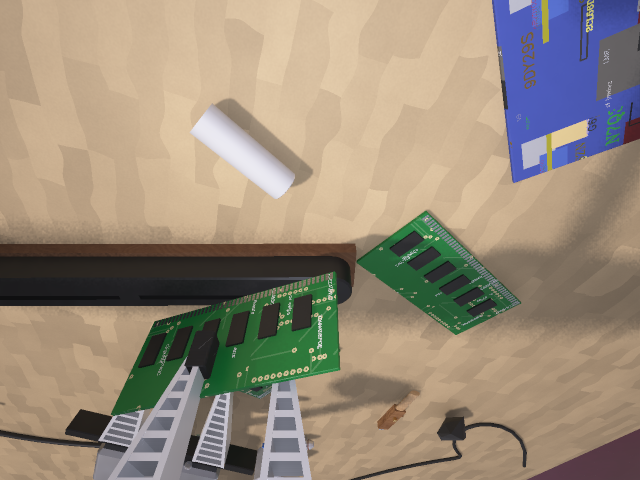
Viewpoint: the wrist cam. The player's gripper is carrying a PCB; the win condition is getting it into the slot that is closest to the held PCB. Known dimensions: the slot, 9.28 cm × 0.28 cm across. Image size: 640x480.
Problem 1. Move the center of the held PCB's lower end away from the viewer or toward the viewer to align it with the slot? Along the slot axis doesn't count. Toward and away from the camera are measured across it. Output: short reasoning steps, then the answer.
Leading end at (239, 298), slot at (238, 297)
Gap along the axis ≈ 6.0 mm
Pushed straight in, it lands at (241, 288)
Its miss has a component of 9.2 px toward the viewer
Scale that way ≈ 1.4 px/mm
Offset = 9.2 / 1.4 = 6.6 mm
Final answer: away

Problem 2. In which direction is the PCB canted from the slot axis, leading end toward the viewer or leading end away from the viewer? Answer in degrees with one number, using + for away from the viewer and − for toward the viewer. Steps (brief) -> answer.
Leading end at (239, 298)
30 mm back along its center line: (223, 360)
If it were straight, that would be at (223, 360)
The difference has a component of 0.1 px toward the viewer
At about 1.39 px/mm, that's 0.1 / 1.39 = 0.1 mm
Its tail end leans asin(0.1 / 30) = 0° that way
Final answer: 0

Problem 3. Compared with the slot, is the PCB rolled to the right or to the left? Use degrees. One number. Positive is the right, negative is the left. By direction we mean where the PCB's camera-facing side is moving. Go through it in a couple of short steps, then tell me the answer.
Across its leading end, its midline runs from (159, 320) to (330, 273)
Matched to the slot, that would run from (141, 298) to (336, 298)
So it's rolled about 22° to the left
Final answer: -22

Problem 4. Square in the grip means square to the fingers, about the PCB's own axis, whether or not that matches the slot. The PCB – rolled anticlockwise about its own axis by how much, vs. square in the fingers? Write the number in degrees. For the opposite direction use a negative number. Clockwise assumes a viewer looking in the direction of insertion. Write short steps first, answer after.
Across its leading end, its midline runs from (159, 320) to (330, 273)
Square in the fingers, that would run from (141, 298) to (336, 298)
So it's rolled about 22° anticlockwise
Final answer: 22
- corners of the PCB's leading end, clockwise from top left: (158, 319), (329, 272), (331, 274), (160, 321)
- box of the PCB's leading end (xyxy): [158, 272, 331, 321]
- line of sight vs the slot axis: 51 degrees
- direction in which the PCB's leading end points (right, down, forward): [0.00, -0.64, 0.77]
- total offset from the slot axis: 6.6 mm
